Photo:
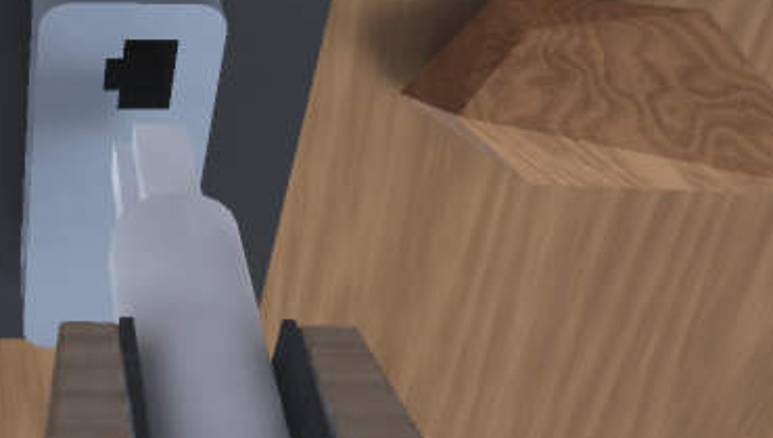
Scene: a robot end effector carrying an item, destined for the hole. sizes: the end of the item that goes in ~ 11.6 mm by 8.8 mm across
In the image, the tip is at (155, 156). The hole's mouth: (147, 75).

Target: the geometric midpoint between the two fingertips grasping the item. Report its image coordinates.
(196, 372)

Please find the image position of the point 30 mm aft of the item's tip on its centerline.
(190, 350)

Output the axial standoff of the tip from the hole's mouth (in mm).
12.4 mm

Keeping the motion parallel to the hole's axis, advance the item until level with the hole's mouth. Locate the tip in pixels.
(144, 94)

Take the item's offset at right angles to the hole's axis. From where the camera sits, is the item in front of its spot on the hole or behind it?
behind

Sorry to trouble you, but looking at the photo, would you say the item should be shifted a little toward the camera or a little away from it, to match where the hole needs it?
toward
